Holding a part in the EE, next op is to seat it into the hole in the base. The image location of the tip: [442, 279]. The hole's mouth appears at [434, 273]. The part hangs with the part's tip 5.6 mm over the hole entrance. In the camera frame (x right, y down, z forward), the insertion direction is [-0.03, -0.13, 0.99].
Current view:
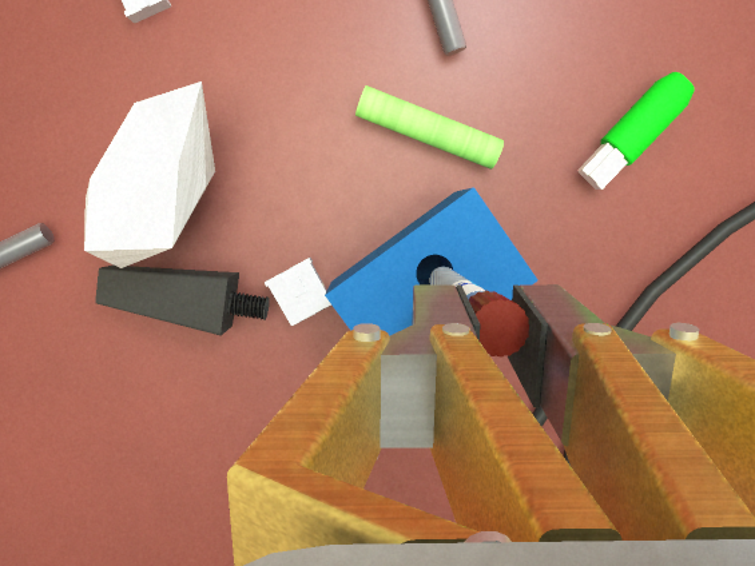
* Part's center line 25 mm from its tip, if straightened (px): [453, 288]
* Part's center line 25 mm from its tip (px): [453, 288]
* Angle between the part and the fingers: 11 degrees
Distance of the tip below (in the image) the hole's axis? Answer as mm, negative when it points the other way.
1.8
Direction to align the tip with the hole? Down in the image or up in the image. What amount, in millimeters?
1.8 mm up
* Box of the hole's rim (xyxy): [416, 254, 453, 291]
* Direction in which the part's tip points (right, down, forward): [-0.03, -0.13, 0.99]
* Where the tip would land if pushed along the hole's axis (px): [440, 278]
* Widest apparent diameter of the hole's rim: 38 px
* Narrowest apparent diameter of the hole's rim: 37 px
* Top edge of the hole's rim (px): [435, 254]
